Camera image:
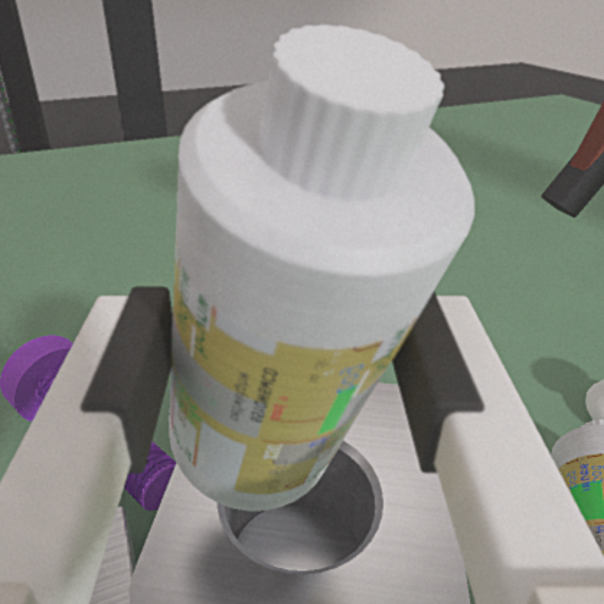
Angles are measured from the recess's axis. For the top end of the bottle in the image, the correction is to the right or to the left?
left
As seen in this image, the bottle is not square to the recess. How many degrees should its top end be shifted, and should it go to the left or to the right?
10 degrees, to the left
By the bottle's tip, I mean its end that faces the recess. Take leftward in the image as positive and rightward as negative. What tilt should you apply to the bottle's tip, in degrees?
-10°
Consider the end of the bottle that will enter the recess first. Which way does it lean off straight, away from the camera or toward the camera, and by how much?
Away from the camera, 17°
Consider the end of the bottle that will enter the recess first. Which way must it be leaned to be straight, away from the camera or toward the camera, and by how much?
Toward the camera, 17°
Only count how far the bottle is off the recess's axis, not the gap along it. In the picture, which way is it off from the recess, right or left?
left
